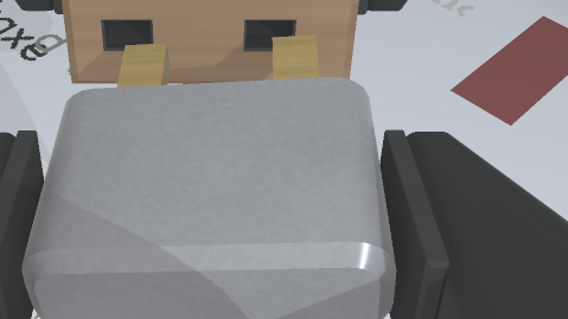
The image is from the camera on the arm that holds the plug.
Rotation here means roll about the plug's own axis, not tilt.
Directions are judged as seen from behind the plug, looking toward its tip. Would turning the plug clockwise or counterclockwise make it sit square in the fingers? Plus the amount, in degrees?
5 deg clockwise
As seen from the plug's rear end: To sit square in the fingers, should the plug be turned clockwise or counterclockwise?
clockwise
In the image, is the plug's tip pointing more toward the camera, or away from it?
away
